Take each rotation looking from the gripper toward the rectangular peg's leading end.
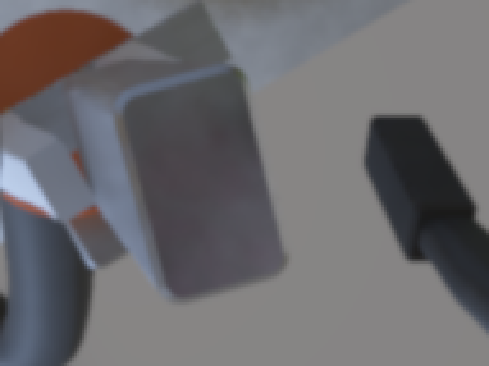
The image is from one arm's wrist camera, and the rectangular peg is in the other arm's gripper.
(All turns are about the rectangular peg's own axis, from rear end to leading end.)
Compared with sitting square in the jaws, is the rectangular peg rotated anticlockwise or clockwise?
anticlockwise
